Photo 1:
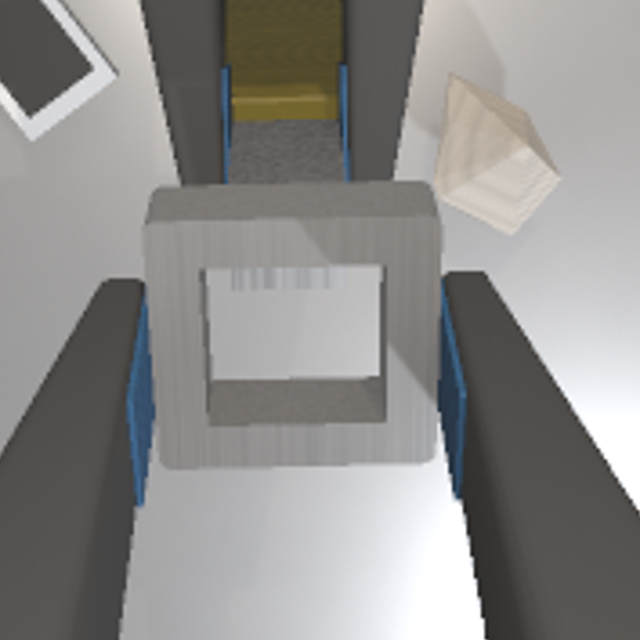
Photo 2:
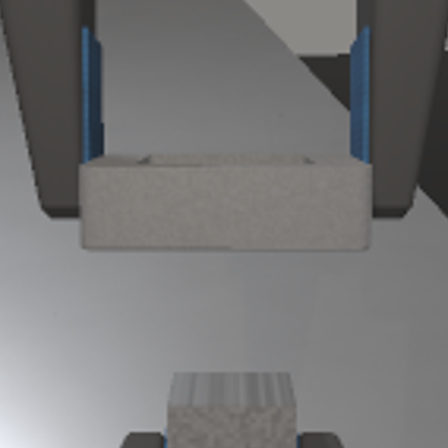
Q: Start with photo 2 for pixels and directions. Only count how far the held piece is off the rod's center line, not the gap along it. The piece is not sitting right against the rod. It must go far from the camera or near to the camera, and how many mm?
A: Far from the camera, by 1.8 mm.
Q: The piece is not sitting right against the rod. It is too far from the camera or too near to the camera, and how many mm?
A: Too near to the camera, by 1.8 mm.
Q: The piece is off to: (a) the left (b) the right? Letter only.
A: a
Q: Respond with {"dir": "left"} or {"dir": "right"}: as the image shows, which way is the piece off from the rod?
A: {"dir": "left"}
